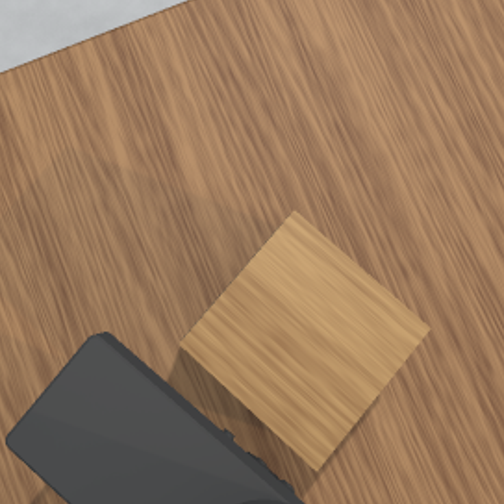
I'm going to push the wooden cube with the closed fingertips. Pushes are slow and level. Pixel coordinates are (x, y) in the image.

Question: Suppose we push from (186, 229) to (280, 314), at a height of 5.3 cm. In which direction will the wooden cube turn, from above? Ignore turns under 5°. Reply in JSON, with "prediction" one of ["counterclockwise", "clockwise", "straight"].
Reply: {"prediction": "straight"}
